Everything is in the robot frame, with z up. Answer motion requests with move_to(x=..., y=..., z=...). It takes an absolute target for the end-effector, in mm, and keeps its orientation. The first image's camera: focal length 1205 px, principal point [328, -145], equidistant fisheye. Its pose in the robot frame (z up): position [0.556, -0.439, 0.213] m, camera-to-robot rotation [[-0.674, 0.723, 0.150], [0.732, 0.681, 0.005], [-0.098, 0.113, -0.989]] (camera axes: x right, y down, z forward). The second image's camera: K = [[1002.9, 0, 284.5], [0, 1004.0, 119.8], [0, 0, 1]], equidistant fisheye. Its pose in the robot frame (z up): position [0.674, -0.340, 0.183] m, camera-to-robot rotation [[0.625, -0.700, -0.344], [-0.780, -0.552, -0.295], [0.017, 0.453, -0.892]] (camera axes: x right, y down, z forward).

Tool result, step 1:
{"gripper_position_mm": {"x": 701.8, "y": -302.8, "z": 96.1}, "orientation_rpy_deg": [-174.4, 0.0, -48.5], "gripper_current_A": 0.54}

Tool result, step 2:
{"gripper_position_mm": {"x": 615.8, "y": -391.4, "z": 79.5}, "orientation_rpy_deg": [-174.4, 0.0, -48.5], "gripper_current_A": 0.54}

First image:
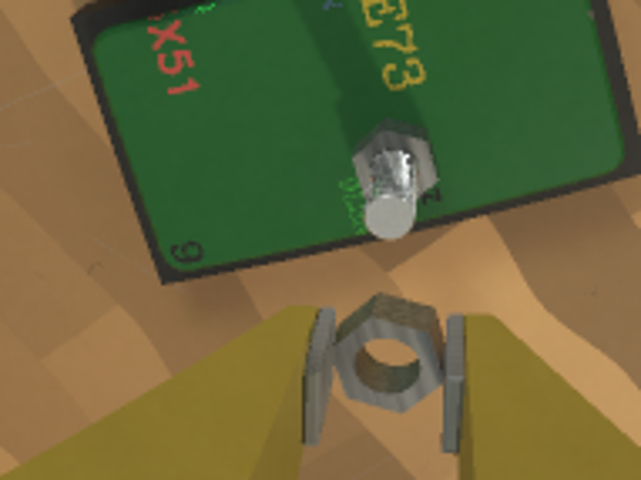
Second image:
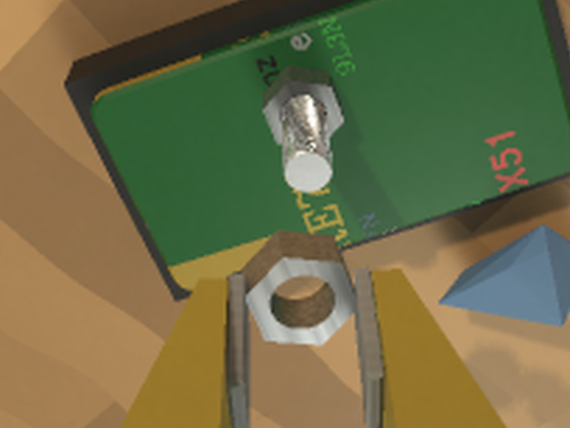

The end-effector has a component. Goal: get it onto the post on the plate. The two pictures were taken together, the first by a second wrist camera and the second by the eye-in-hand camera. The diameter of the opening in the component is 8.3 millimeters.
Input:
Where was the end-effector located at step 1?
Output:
{"x": 701.8, "y": -302.8, "z": 96.1}
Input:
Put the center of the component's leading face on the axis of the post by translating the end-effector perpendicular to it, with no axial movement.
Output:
move_to(x=615.0, y=-395.4, z=79.5)
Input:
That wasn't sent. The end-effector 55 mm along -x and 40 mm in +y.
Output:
move_to(x=560.8, y=-351.4, z=79.5)
